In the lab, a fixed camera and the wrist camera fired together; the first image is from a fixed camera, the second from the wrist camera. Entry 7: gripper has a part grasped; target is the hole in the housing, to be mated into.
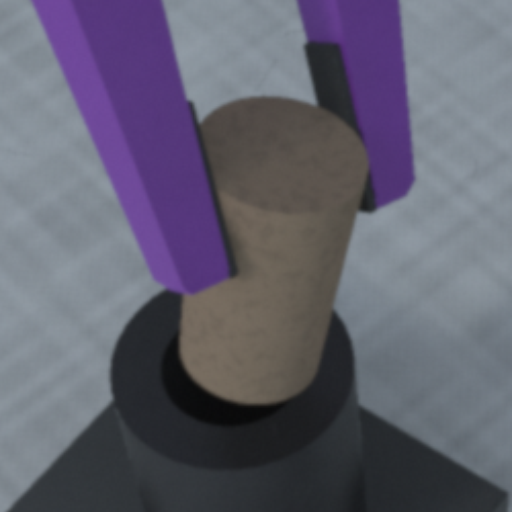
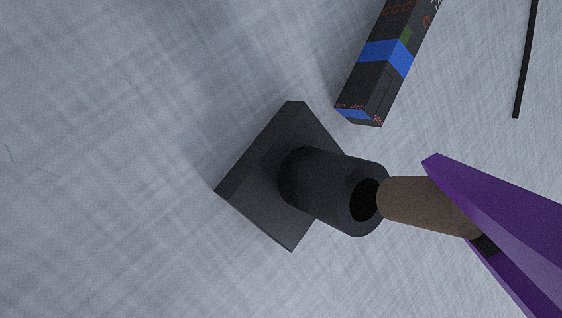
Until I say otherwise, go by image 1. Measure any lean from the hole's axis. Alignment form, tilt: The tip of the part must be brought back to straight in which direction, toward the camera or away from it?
The tip must be brought back 6° away from the camera.
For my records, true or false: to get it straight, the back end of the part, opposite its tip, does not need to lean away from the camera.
True
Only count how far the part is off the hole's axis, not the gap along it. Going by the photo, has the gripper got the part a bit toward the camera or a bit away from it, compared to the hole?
A bit toward the camera, 4 mm.
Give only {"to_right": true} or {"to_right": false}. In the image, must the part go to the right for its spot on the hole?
{"to_right": false}
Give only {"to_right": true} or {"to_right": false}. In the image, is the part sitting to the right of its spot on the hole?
{"to_right": true}
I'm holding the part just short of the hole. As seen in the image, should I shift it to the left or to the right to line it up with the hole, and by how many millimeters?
To the left, 2 mm
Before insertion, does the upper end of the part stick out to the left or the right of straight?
right
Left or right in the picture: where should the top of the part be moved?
Left
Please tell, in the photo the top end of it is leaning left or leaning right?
right
